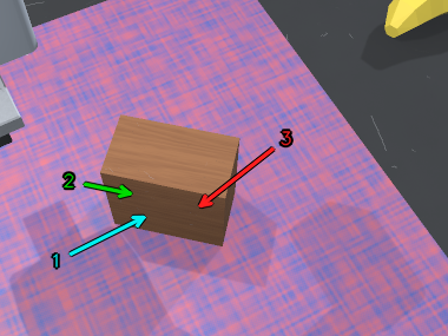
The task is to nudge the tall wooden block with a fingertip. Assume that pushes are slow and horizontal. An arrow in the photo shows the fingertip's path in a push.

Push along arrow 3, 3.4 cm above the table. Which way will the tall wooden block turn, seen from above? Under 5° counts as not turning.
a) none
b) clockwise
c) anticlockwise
b
